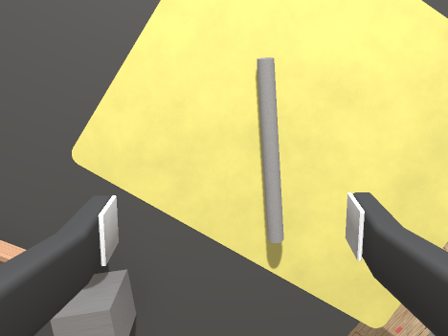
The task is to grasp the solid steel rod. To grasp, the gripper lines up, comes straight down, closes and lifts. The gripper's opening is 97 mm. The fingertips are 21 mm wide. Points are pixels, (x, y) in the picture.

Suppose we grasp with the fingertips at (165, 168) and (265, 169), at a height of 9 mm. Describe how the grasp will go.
A finger hits the solid steel rod on the way in.
